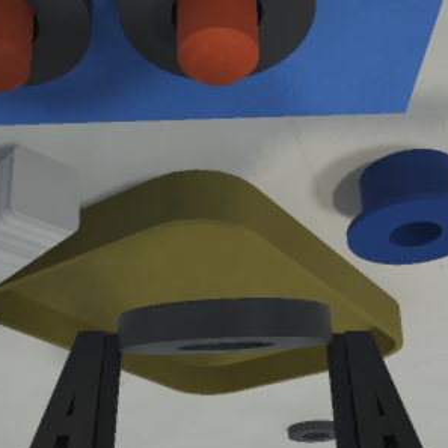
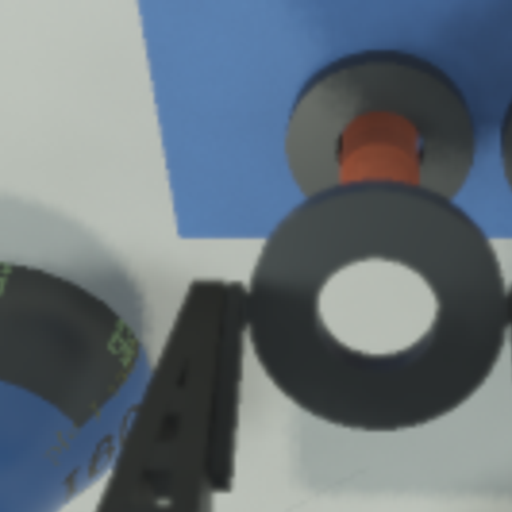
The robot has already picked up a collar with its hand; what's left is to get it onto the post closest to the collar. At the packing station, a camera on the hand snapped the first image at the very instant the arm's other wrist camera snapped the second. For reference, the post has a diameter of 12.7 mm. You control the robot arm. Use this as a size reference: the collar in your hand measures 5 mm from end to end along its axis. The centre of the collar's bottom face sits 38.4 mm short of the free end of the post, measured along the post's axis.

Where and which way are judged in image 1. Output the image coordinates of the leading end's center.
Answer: (224, 312)
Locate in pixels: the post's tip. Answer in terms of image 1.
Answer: (218, 65)
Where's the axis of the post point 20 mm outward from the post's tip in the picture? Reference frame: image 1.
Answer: (221, 176)
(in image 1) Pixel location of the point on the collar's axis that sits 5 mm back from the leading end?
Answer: (225, 346)
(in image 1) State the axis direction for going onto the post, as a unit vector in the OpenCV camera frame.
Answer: [-0.02, -0.94, 0.33]
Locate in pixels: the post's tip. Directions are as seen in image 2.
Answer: (379, 183)
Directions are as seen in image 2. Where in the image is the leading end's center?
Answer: (377, 300)
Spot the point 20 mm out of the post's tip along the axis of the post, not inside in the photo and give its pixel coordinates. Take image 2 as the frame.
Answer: (378, 260)
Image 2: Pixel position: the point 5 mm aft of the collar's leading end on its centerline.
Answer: (376, 317)
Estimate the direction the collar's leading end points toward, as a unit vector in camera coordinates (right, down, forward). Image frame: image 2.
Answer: [0.04, -0.42, 0.91]
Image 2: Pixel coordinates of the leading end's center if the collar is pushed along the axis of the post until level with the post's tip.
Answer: (380, 141)
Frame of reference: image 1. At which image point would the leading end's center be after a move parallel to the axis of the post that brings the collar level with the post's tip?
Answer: (217, 97)
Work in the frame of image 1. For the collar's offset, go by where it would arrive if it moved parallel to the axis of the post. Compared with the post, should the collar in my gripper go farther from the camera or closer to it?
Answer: It should go closer to the camera.
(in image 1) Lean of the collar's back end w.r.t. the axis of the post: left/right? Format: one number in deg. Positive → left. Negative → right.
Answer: -1
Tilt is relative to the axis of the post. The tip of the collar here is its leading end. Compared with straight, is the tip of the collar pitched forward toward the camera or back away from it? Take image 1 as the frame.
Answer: The tip is pitched forward toward the camera.
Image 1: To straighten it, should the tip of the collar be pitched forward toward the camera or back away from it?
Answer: The tip should be pitched back away from the camera.
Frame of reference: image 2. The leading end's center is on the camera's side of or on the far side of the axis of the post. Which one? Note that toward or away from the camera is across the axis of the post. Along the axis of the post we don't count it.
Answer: camera's side
